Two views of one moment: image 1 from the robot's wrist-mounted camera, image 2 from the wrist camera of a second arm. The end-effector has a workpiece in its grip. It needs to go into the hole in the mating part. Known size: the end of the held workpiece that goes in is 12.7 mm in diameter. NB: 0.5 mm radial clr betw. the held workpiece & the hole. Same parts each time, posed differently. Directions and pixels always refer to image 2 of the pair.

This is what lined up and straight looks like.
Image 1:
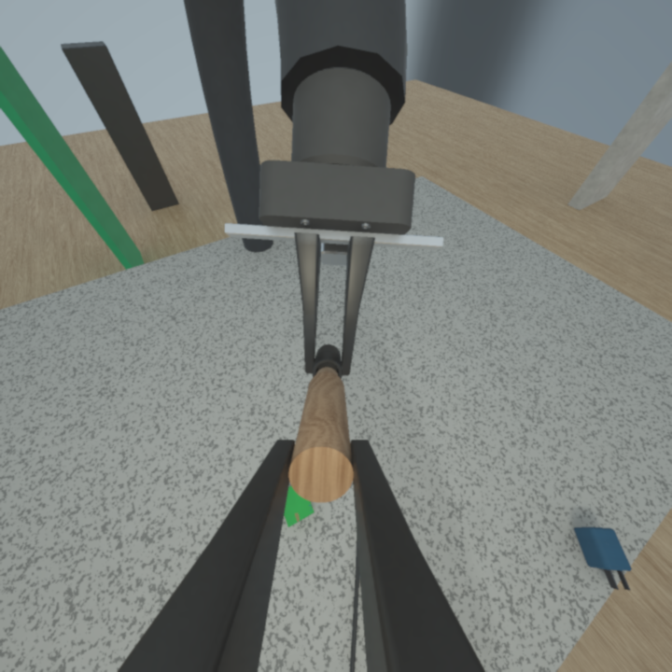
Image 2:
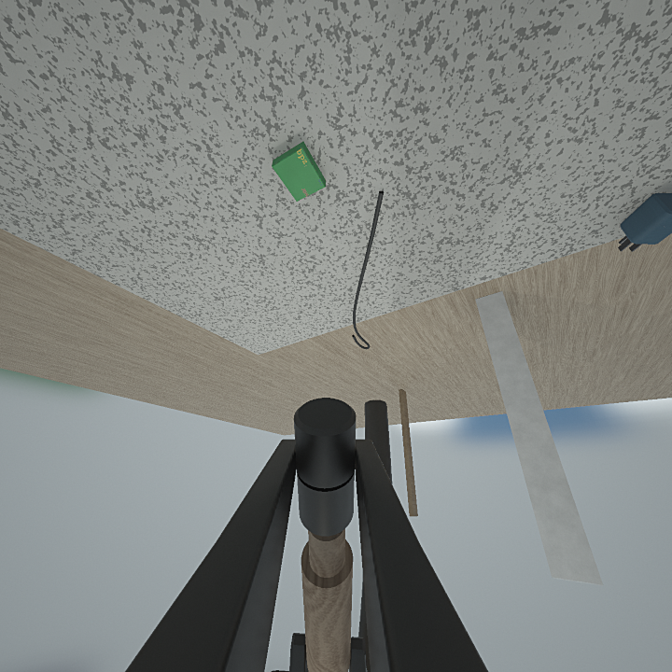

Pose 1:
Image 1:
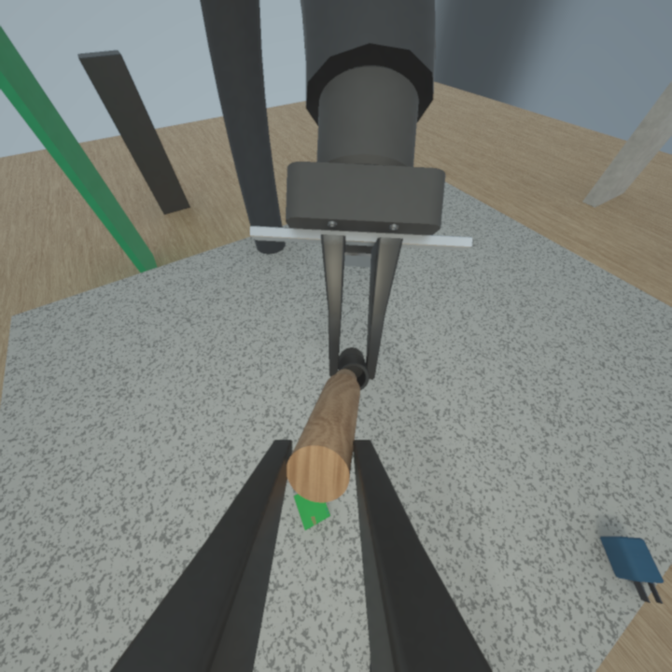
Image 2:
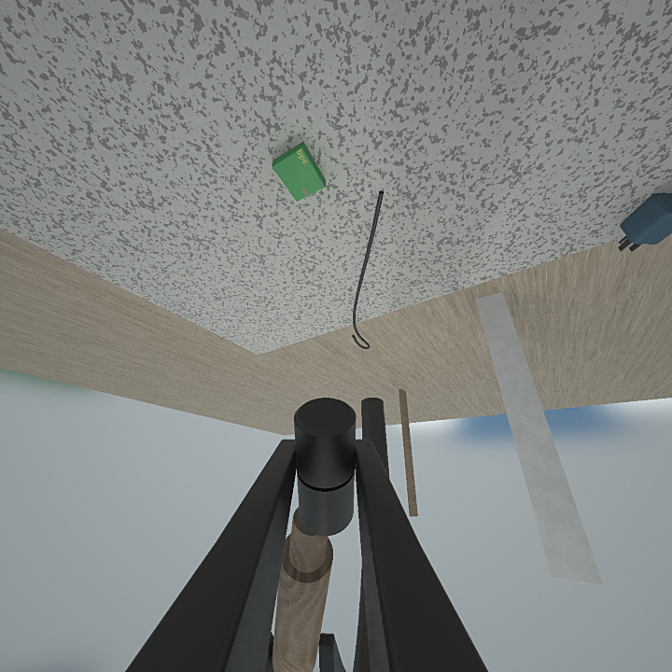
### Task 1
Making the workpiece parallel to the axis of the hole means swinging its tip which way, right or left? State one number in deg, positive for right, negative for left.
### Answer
-7
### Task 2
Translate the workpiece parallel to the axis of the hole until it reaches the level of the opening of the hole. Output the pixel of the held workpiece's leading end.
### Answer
[311, 509]
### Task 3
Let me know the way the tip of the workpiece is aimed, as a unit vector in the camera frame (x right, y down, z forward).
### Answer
[0.12, -0.94, -0.31]

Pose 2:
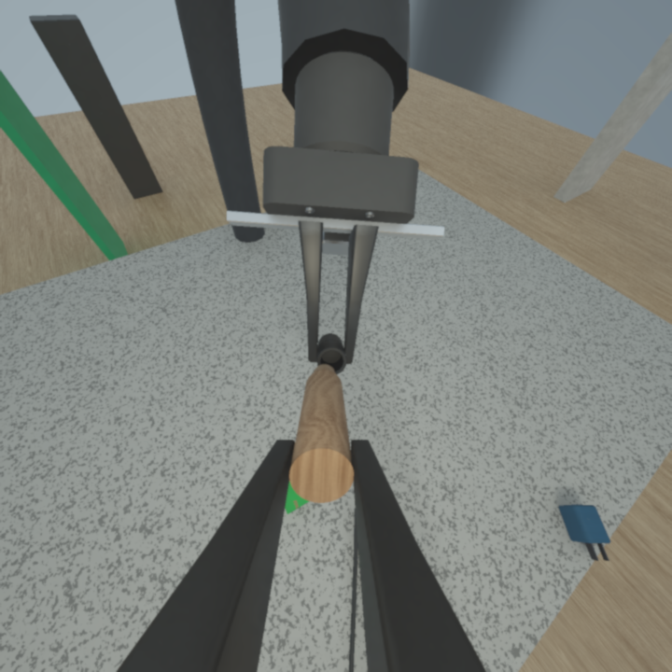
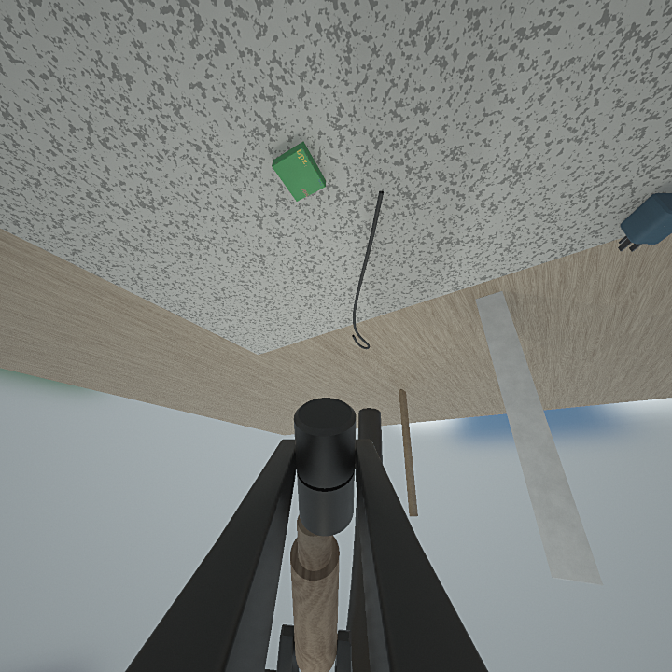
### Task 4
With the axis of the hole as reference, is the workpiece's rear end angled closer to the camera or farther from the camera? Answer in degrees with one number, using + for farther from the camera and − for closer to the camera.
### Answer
0
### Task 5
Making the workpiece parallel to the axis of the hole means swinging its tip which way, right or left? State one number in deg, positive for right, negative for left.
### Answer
-1
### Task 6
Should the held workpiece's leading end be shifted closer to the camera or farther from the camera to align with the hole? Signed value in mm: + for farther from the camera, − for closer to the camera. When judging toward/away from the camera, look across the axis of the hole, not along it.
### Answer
-4.7
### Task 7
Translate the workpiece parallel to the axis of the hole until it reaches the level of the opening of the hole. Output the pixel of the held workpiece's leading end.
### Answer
[313, 498]
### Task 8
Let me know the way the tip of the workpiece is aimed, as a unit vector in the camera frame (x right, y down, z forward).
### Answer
[0.02, -0.95, -0.31]

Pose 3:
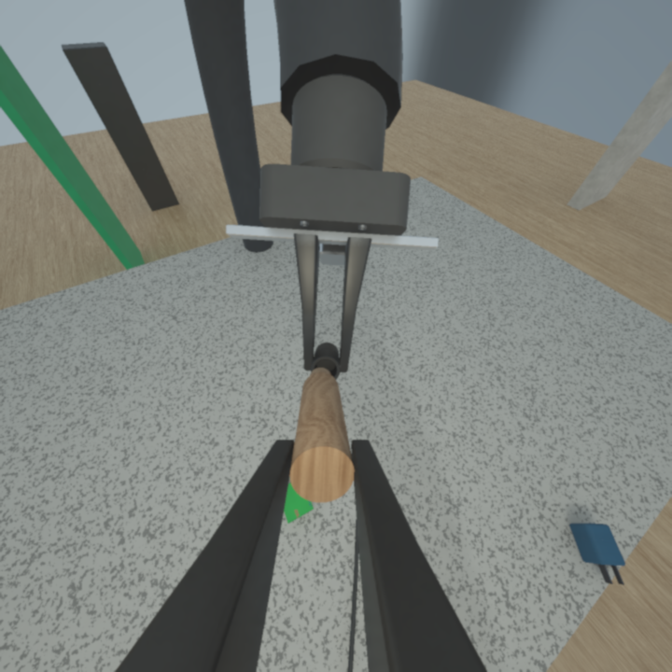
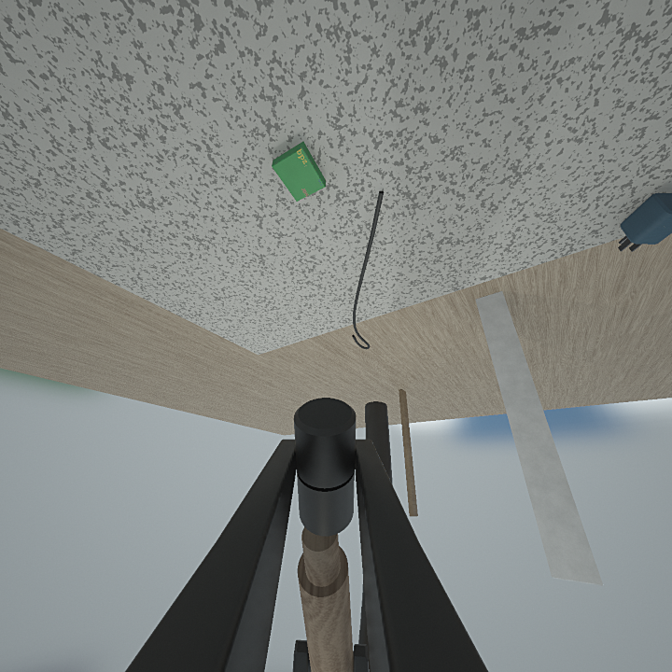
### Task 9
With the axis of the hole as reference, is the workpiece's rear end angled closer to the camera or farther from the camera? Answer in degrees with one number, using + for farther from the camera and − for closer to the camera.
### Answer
-1
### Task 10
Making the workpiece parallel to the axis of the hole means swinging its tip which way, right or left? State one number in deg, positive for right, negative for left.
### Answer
3
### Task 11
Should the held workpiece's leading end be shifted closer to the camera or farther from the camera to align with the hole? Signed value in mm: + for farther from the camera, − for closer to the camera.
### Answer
-0.7
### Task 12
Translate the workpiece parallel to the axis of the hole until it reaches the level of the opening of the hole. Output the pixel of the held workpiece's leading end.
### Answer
[318, 508]
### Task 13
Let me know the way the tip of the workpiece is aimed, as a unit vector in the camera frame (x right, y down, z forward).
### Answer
[-0.05, -0.95, -0.31]

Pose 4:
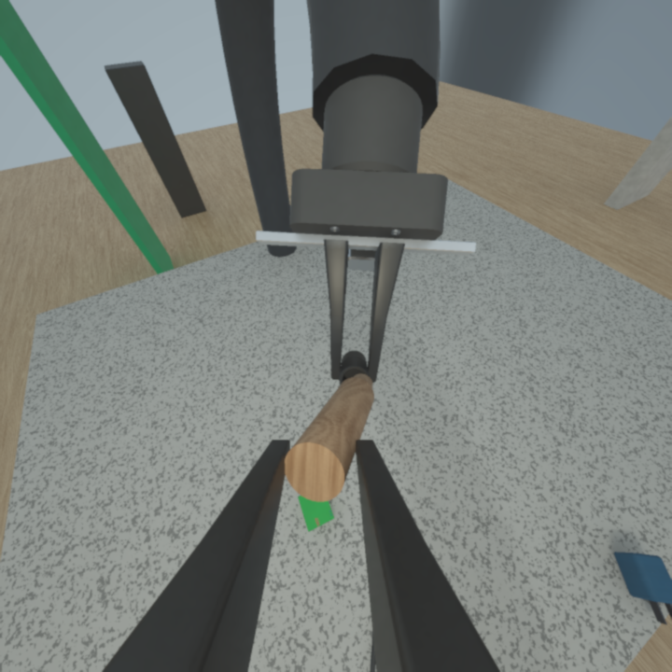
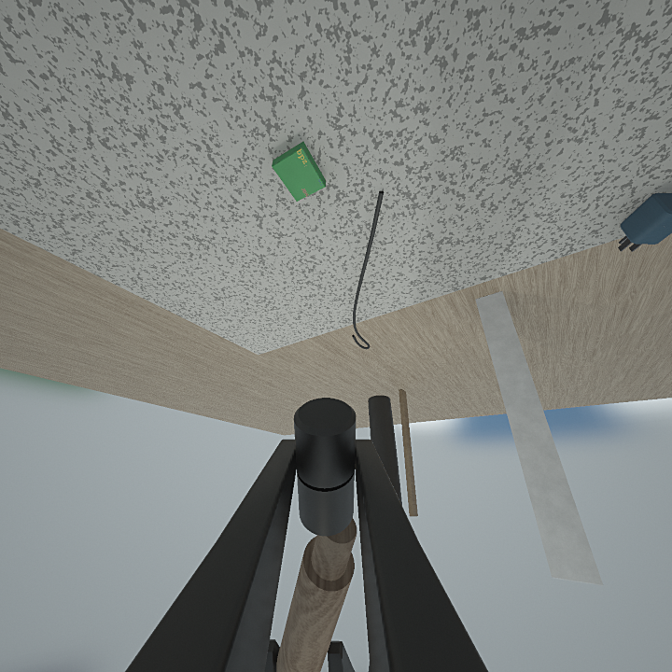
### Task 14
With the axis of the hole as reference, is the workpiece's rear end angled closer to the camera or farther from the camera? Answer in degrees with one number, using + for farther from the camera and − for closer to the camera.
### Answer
-1
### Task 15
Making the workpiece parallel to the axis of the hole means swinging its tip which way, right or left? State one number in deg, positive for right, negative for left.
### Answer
-12
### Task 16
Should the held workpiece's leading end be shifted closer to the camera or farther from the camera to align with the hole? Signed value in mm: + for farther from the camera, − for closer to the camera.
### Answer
0.6
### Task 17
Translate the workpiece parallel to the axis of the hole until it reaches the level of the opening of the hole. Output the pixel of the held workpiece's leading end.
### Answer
[339, 511]
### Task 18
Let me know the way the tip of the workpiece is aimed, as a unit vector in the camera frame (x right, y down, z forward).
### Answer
[0.21, -0.93, -0.28]

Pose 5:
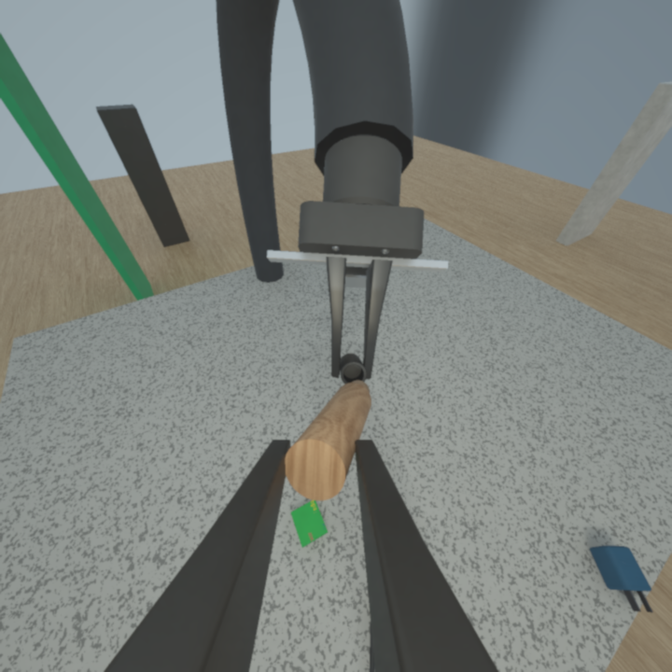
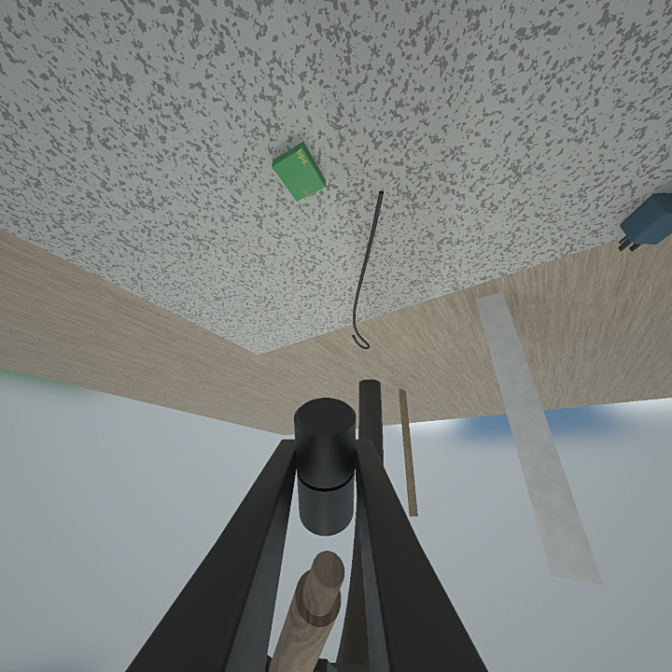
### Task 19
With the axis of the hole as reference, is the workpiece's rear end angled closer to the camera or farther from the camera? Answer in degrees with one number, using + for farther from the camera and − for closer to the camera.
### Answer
2
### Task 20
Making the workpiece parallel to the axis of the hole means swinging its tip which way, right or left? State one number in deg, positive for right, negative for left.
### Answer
-15
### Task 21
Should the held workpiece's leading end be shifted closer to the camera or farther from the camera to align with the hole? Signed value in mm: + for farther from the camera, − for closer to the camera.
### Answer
-1.7
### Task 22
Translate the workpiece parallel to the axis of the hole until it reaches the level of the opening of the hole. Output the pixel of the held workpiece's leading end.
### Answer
[328, 504]
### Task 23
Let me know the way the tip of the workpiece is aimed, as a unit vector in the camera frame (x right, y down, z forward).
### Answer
[0.26, -0.91, -0.32]
